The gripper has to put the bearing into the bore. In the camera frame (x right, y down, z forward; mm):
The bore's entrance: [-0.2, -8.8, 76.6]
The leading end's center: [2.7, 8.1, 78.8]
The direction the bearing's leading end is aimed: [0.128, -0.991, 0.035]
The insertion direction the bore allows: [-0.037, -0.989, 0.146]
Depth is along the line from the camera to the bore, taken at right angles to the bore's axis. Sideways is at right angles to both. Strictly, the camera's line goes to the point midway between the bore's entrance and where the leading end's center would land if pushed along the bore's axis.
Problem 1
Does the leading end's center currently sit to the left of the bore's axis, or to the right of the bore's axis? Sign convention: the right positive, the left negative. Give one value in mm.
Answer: 2.1
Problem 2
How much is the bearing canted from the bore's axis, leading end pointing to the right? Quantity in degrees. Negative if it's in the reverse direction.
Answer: 9.6
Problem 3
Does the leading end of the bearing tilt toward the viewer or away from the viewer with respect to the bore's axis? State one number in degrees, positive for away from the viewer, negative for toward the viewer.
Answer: -6.2
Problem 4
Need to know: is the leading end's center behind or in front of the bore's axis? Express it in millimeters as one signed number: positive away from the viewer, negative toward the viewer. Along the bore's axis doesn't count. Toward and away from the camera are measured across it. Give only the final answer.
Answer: 4.7
